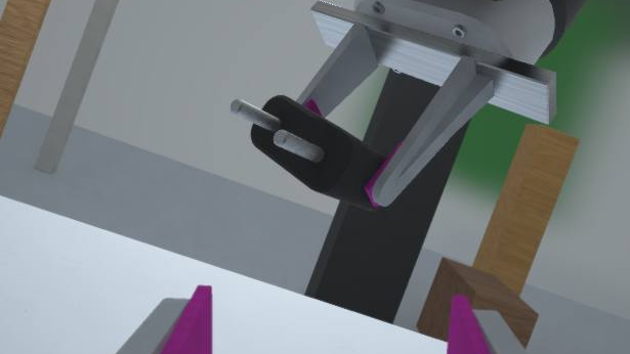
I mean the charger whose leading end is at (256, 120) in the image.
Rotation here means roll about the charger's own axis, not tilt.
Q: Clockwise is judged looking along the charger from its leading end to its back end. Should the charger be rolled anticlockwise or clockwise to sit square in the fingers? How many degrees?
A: Anticlockwise, 6 deg
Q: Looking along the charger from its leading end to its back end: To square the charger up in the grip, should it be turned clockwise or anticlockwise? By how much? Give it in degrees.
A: Anticlockwise, 6 deg
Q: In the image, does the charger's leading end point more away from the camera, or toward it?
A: Toward
